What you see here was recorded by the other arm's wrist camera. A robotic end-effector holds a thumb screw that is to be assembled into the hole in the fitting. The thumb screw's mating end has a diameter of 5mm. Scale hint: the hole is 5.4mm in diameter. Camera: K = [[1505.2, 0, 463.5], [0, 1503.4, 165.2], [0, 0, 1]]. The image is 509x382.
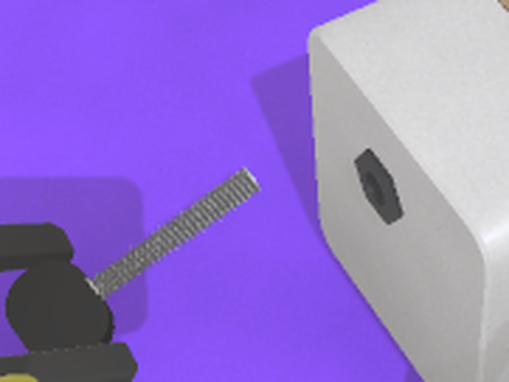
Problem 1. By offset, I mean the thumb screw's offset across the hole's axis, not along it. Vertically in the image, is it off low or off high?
High
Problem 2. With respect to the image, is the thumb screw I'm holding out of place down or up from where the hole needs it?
up
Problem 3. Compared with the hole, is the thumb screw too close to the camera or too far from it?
Too far
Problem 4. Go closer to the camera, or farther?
Closer.
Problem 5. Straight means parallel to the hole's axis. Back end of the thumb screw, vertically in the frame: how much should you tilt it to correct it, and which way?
11°, up
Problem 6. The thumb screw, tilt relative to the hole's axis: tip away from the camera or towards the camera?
towards
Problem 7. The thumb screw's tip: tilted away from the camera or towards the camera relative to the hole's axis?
towards
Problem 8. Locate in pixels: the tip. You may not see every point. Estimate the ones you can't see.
x=252, y=178
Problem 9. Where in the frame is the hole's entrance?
x=374, y=189
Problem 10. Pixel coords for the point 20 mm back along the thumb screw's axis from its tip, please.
x=149, y=252
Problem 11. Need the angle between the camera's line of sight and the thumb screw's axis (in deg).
83
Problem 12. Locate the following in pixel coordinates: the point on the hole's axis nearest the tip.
x=336, y=207
